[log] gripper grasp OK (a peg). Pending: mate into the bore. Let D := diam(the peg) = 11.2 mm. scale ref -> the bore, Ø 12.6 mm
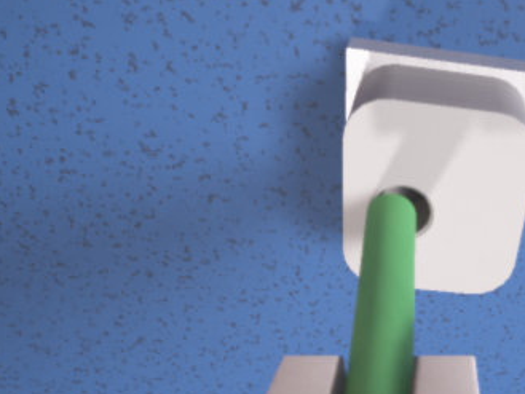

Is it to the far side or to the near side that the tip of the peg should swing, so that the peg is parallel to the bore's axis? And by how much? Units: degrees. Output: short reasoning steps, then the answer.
Tip at (391, 215)
50 mm back along its center line: (380, 372)
If it were straight, that would be at (371, 366)
The difference has a component of 4.4 px to the far side
At about 4.24 px/mm, that's 4.4 / 4.24 = 1.0 mm
Its tail end leans asin(1.0 / 50) = 1° that way, so its tip points to the near side
So: far side, 1°
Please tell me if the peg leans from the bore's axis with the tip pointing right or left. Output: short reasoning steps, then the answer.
Tip at (391, 215)
50 mm back along its center line: (380, 372)
If it were straight, that would be at (371, 366)
The difference has a component of 10.2 px right
At about 5.99 px/mm, that's 10.2 / 5.99 = 1.7 mm
Its tail end leans asin(1.7 / 50) = 2° that way, so its tip points left
So: left
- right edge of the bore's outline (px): (430, 217)
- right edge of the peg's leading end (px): (415, 218)
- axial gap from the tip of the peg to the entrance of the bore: 1.6 mm
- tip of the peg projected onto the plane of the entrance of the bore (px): (391, 211)
